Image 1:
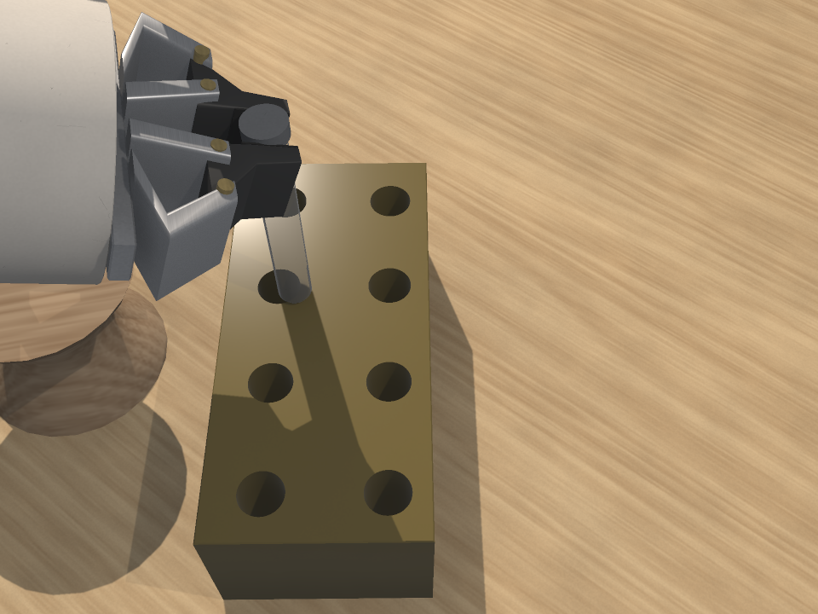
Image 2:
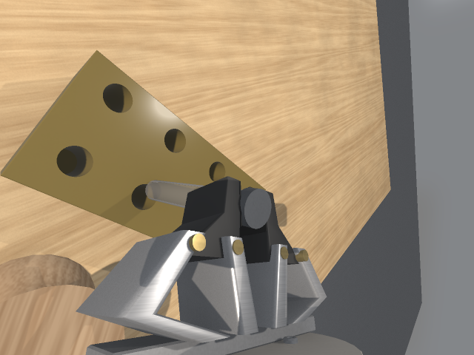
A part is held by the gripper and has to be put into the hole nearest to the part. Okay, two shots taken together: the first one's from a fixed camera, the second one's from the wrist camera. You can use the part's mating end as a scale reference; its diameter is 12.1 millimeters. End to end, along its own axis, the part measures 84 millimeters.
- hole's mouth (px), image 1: (279, 286)
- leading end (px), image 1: (295, 290)
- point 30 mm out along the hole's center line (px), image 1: (268, 234)
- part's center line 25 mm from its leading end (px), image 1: (287, 248)
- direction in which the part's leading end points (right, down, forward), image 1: [0.01, 0.57, 0.82]
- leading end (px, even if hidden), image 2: (154, 190)
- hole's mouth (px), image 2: (144, 196)
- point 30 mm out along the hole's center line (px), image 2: (169, 202)
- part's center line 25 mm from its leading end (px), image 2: (175, 193)
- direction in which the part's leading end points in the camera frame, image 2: [-0.69, -0.04, 0.73]
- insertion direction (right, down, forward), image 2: [-0.69, -0.04, 0.73]
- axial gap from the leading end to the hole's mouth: 1.1 mm
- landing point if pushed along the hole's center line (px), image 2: (153, 189)
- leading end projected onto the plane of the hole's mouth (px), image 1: (295, 292)
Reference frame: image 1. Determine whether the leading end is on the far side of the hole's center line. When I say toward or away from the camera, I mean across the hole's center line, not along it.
no
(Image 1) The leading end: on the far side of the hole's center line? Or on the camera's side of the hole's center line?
camera's side
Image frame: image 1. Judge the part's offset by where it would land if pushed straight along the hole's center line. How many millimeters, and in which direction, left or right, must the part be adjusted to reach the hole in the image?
5.4 mm, left
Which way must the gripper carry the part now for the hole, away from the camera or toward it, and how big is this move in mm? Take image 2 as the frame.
Toward the camera, 4.4 mm.
